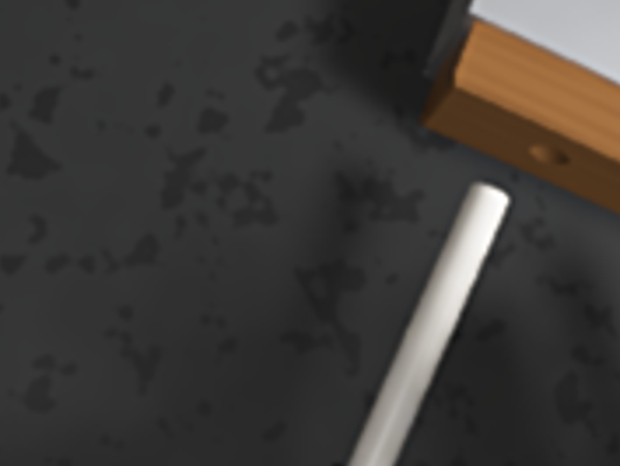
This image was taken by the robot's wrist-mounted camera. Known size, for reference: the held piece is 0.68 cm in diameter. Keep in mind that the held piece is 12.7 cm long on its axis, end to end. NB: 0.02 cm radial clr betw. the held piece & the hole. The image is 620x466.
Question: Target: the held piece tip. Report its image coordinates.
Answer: (489, 193)
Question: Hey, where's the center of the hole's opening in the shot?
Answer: (549, 155)
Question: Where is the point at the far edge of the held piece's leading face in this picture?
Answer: (488, 199)
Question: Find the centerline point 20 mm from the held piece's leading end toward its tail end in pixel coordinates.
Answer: (443, 298)
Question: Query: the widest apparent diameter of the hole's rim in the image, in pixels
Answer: 39 px
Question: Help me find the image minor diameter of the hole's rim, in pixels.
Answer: 16 px
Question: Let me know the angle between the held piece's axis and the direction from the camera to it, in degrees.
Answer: 72 deg
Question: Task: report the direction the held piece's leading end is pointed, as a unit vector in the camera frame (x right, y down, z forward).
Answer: [0.39, -0.91, 0.11]
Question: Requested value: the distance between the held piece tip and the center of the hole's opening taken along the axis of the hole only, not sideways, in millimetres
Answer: 14.3 mm
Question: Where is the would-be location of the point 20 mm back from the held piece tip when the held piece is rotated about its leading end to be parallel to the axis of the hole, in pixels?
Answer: (452, 300)
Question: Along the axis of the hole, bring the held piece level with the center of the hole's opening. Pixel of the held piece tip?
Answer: (514, 122)
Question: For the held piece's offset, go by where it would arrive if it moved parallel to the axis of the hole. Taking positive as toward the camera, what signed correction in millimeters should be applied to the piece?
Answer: -8.3 mm
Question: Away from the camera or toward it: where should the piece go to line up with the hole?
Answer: Away from it
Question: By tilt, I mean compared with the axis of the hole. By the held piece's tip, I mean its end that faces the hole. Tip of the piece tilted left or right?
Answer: Right
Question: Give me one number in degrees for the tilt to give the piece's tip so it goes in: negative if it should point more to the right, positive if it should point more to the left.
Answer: +5°
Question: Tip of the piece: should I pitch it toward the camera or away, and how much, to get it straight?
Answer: Away, 4°
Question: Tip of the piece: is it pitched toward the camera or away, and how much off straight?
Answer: Toward, 4°
